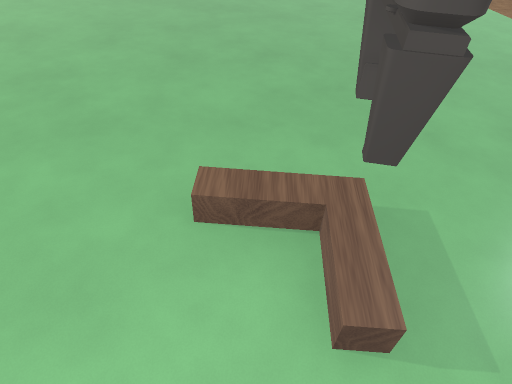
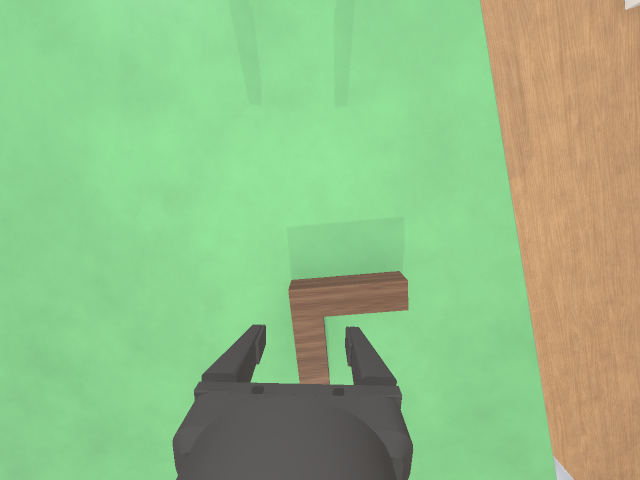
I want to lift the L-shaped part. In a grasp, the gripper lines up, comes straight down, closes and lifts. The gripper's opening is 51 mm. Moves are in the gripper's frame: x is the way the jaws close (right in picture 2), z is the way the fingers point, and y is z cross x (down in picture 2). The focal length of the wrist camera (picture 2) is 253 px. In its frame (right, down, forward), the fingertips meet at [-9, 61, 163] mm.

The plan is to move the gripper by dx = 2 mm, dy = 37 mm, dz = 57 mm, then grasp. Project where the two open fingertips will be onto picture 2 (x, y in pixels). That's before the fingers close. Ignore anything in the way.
[283, 334] and [340, 335]

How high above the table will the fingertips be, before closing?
14 mm

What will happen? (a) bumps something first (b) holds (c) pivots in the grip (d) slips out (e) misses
b

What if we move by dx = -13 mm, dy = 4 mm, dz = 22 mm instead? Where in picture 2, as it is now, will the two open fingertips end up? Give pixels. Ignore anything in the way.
[254, 321] and [324, 322]

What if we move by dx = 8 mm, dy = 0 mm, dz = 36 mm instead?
[285, 307] and [350, 309]

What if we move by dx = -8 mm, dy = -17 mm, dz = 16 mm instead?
[259, 297] and [333, 299]

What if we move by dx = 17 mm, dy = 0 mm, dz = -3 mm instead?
[291, 337] and [371, 339]

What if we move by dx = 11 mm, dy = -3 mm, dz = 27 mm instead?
[288, 310] and [357, 311]

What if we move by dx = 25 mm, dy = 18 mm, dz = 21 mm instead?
[306, 340] and [375, 342]

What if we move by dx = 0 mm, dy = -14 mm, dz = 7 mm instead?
[267, 309] and [345, 311]
